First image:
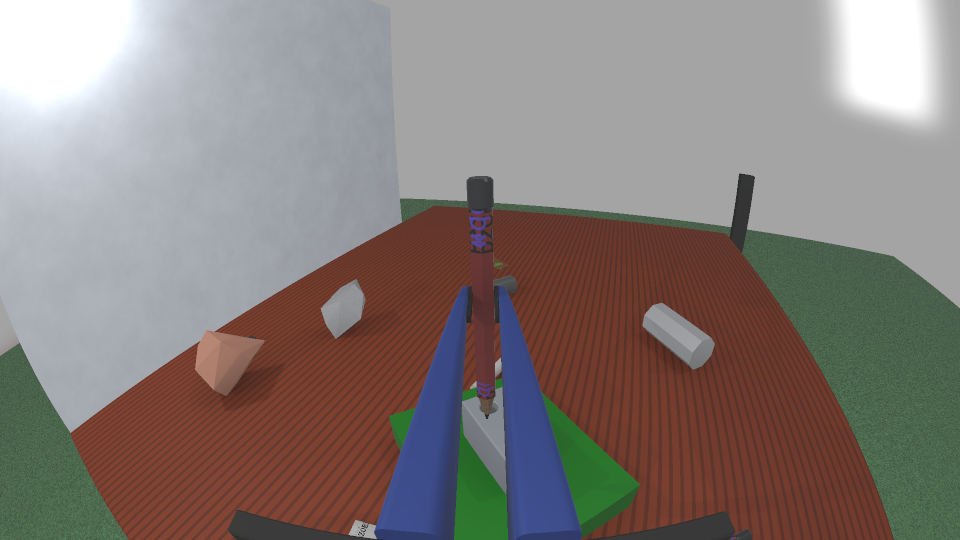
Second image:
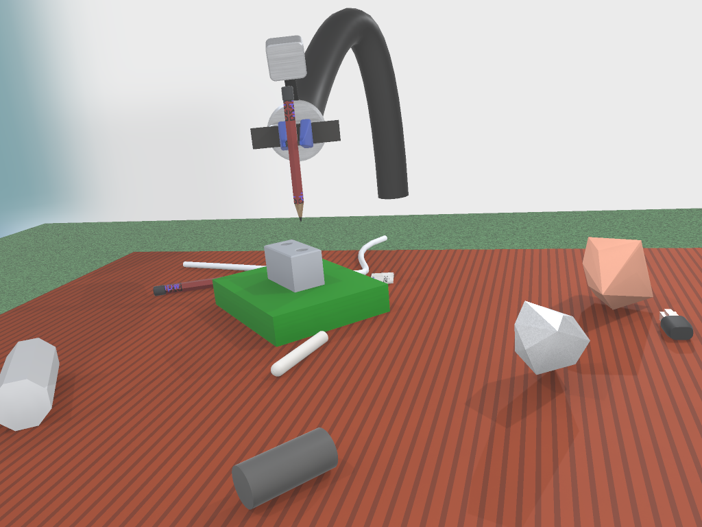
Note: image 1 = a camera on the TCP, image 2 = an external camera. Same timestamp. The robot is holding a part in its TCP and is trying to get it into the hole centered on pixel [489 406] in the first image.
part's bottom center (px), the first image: (487, 418)
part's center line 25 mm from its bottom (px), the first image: (486, 383)
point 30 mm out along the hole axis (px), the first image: (488, 370)
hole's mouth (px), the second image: (301, 249)
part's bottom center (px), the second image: (300, 221)
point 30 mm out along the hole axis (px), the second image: (298, 217)
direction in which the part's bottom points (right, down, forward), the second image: [0.08, 0.95, 0.30]
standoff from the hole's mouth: 2.00 cm
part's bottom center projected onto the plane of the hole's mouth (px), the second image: (303, 241)
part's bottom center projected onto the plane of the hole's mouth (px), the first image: (487, 442)
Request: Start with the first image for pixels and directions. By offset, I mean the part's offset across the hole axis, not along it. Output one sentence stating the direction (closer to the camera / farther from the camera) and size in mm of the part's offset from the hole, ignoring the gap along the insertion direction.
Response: The part is 29.7 mm closer to the camera.
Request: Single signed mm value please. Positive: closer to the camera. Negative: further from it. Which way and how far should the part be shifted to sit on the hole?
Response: -29.7
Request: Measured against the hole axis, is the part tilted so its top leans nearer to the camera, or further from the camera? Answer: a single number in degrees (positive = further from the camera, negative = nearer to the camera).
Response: 1
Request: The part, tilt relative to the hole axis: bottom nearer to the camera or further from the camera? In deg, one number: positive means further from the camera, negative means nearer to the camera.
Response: -1
